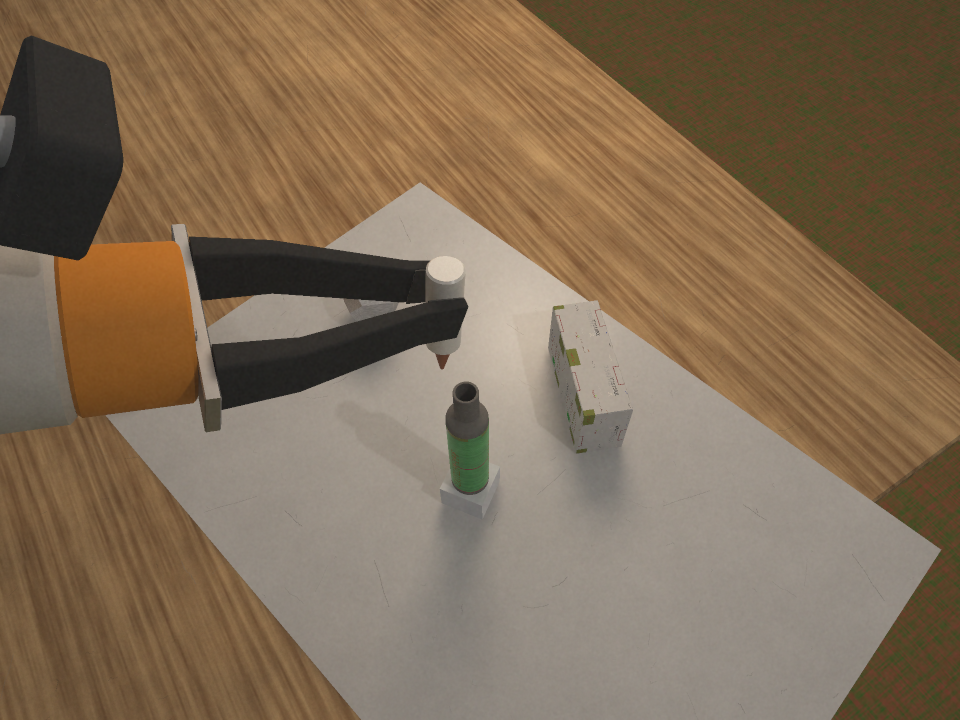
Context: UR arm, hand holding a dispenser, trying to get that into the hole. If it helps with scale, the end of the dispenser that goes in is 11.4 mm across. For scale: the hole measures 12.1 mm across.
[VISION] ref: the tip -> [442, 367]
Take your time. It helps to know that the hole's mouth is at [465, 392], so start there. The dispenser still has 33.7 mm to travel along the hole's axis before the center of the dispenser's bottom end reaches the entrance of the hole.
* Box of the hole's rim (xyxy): [455, 383, 476, 401]
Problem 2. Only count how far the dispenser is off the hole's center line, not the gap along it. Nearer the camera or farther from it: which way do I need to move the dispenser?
Farther from it.
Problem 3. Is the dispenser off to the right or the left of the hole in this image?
The left
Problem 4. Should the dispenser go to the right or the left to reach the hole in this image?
The right
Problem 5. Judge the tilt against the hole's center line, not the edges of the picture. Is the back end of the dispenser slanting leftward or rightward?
It slants rightward.
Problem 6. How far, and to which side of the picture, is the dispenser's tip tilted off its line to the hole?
5° to the left
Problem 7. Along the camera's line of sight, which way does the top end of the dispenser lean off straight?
Away from the camera
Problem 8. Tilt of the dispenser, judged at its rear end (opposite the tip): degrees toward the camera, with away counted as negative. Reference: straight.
-4°
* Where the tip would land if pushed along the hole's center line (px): [445, 400]
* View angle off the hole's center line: 31°
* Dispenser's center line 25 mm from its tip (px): [443, 337]
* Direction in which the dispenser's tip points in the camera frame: [-0.06, 0.62, 0.78]
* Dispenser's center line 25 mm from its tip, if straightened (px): [439, 340]
